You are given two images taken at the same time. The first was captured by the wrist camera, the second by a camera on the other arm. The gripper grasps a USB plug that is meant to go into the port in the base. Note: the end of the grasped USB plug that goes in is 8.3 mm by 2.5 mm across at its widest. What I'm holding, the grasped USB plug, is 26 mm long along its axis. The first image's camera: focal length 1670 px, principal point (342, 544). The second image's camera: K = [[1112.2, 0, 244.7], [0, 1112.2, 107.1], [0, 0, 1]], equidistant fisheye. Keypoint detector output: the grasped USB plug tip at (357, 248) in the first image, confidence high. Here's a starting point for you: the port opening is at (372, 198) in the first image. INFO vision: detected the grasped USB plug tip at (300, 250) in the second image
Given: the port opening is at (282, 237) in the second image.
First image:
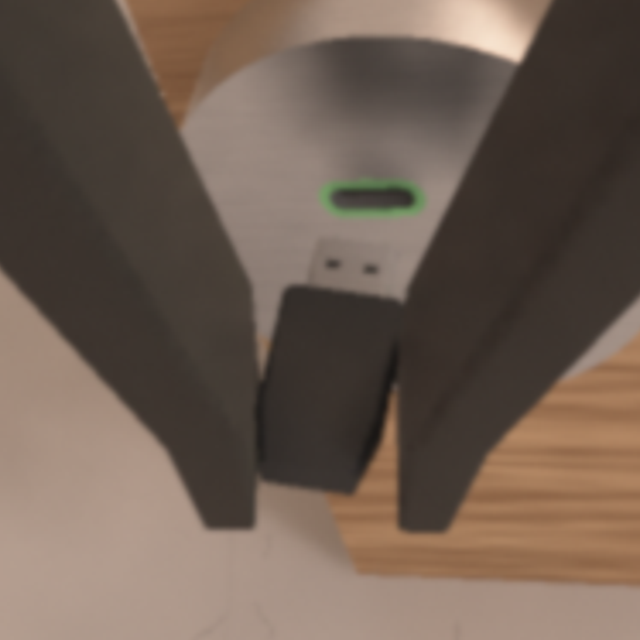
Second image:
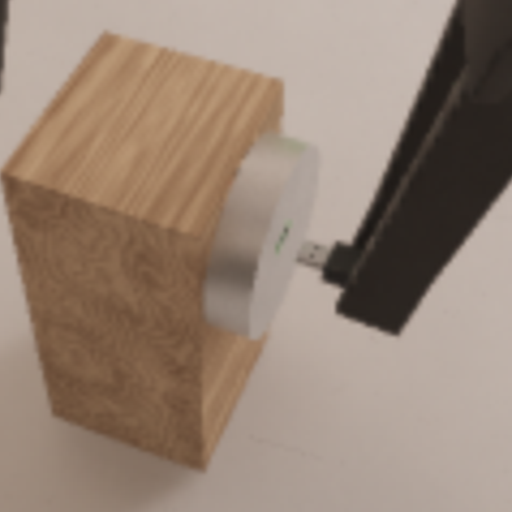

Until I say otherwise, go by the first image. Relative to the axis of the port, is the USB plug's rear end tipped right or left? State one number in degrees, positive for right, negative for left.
1
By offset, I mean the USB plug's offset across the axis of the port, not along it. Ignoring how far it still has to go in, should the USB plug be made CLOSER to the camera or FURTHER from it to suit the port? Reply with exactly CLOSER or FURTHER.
CLOSER
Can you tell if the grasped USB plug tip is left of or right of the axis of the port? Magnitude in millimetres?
Left, 0.2 mm
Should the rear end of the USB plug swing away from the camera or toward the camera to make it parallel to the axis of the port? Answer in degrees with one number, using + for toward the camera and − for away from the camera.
3
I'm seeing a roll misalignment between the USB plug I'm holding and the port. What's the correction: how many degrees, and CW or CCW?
14° CCW
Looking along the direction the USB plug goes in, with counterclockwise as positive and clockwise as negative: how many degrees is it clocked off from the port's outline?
-14°
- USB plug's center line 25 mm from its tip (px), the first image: (310, 466)
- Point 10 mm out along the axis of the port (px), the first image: (353, 276)
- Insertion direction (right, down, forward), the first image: [0.19, -0.83, 0.52]
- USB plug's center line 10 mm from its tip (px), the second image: (339, 264)
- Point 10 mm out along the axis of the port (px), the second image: (322, 250)
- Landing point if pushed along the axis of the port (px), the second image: (280, 244)
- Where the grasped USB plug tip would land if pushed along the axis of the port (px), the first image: (367, 210)
